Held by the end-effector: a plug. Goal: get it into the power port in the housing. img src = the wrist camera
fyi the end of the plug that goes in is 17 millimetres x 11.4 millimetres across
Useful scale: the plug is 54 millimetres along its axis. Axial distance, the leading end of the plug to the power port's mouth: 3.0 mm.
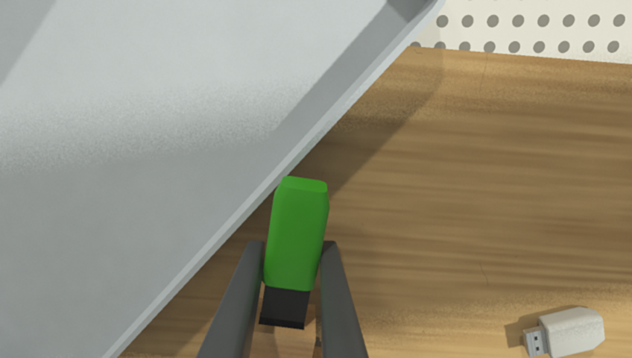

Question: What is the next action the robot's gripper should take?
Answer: It's lined up and straight, so slide it straight in.
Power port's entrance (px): (282, 316)
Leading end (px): (283, 310)
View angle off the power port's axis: 52 degrees
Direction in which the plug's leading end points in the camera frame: [-0.16, 0.92, 0.35]
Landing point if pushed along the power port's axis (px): (282, 317)
